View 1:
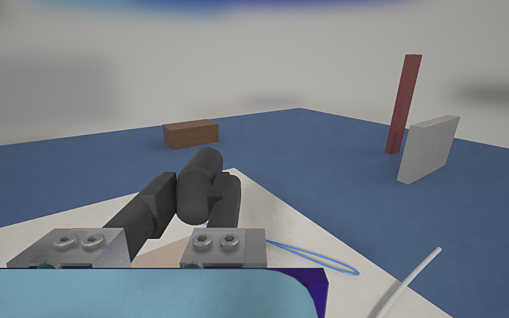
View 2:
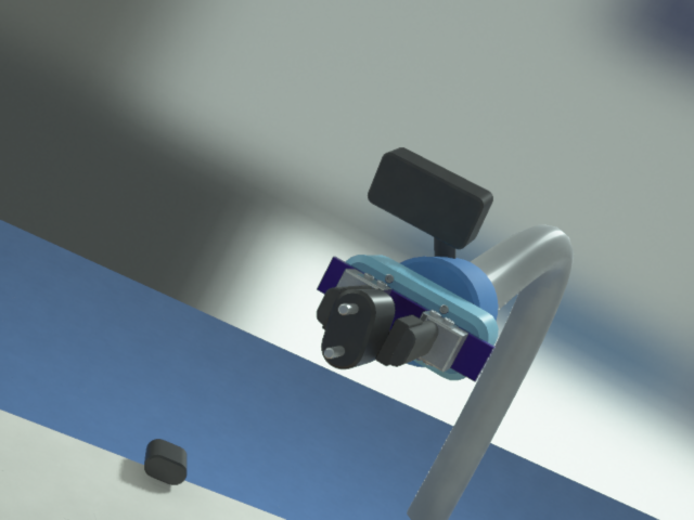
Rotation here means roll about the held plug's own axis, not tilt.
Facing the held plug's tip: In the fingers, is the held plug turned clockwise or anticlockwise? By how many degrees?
Anticlockwise, 10.2 degrees
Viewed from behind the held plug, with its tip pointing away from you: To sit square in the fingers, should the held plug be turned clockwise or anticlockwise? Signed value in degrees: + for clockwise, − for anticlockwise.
-10.2
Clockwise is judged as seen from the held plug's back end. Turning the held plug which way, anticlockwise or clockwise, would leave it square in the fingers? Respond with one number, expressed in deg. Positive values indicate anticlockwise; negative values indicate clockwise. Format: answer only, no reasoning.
10.2
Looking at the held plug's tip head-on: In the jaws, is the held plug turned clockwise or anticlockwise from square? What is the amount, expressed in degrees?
Anticlockwise, 10.2 degrees
